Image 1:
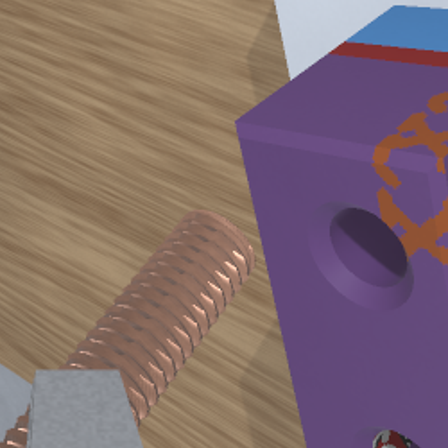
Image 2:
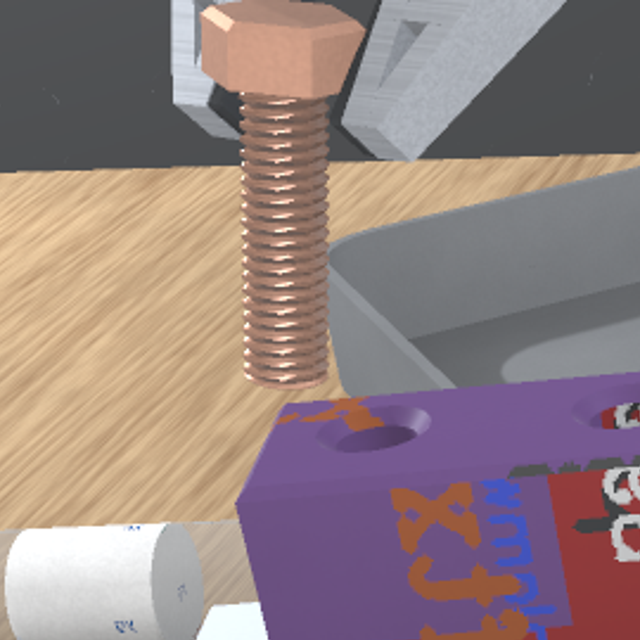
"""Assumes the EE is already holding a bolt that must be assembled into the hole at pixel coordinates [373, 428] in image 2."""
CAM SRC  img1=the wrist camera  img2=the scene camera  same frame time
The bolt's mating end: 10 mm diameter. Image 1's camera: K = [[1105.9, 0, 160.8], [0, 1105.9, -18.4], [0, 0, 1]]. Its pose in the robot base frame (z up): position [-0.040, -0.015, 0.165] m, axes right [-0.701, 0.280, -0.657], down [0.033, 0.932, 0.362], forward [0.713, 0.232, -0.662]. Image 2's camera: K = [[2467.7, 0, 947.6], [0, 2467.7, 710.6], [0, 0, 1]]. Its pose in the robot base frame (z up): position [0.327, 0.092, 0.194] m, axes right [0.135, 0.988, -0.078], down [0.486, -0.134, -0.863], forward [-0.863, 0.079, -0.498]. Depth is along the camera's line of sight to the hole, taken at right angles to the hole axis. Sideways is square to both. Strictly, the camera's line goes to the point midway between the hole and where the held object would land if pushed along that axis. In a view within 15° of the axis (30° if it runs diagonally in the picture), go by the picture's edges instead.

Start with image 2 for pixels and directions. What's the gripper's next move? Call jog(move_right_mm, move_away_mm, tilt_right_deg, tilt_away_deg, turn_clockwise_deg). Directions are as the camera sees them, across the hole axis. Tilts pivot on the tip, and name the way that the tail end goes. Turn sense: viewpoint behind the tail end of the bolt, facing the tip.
jog(8.7, 7.9, -11, -1, 0)
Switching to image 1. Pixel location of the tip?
(220, 240)
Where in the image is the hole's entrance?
(358, 256)
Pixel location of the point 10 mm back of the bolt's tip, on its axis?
(170, 304)
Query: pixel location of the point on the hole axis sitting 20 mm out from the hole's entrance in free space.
(254, 358)
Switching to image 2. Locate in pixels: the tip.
(286, 377)
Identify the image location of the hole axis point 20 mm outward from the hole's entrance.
(341, 275)
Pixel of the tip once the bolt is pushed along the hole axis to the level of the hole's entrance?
(306, 465)
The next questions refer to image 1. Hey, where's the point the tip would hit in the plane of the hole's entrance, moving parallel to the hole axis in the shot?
(280, 191)
